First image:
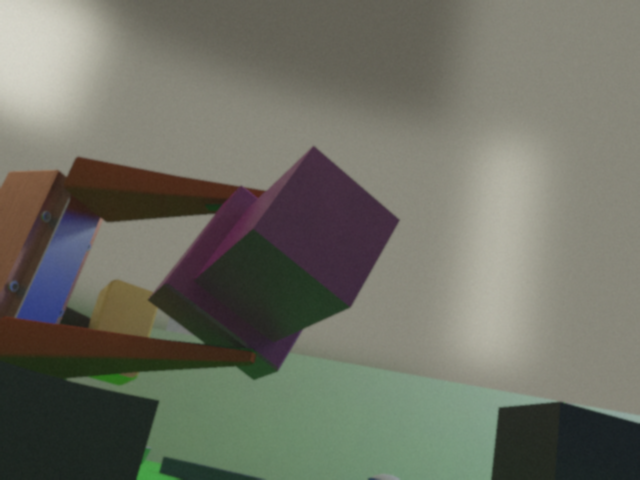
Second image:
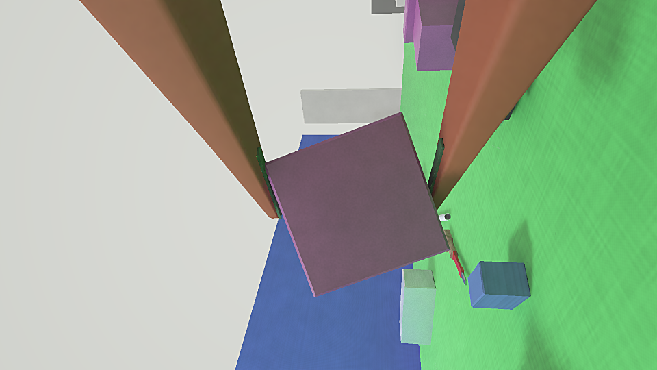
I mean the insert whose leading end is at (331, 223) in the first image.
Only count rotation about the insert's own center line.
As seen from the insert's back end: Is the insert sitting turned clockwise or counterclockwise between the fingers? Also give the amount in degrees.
17.6 degrees counterclockwise

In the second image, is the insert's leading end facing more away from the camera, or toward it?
Away
